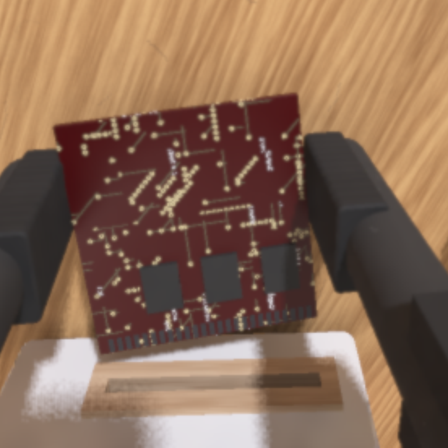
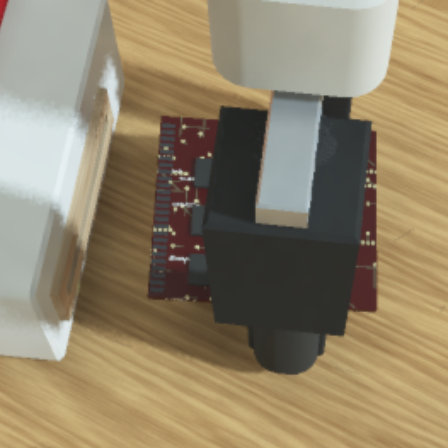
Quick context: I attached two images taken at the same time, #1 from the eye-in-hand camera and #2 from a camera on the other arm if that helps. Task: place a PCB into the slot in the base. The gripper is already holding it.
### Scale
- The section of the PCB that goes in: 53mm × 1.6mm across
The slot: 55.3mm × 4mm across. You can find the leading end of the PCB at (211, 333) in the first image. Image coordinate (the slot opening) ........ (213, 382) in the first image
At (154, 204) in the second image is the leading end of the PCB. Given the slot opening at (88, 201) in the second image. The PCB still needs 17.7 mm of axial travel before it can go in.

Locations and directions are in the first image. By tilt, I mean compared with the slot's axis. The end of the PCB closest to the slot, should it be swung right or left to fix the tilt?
It should be swung left.
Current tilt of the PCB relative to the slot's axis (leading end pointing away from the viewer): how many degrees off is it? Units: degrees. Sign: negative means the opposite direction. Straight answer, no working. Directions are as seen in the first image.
-6.1
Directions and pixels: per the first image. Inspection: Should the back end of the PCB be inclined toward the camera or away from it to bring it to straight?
The back end should be inclined 6.1° toward the camera.
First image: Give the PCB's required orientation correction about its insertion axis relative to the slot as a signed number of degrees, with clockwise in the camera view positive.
5.5°
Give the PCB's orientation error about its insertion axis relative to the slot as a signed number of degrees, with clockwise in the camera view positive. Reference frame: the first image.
-5.5°
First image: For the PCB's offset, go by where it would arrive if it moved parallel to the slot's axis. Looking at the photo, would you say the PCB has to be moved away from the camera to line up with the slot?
Yes
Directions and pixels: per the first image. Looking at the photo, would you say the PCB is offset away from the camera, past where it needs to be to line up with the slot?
No
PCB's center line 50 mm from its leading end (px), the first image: (183, 144)
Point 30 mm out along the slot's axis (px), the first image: (209, 290)
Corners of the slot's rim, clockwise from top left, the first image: (108, 378), (319, 372), (321, 386), (104, 392)
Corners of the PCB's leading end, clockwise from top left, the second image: (160, 117), (161, 121), (147, 296), (147, 294)
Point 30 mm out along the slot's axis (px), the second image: (201, 211)
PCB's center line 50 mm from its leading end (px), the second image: (344, 217)
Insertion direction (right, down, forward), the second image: [-0.99, -0.10, 0.06]
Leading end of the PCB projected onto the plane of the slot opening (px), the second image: (87, 199)
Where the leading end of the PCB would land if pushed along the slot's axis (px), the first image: (213, 386)
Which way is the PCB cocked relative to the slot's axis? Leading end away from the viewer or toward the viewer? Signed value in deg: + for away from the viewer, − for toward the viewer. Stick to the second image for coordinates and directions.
-7.6
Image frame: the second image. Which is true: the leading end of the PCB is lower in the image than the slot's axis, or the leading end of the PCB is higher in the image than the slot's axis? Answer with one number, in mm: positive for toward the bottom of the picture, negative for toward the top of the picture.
-0.7
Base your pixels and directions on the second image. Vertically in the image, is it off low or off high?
High
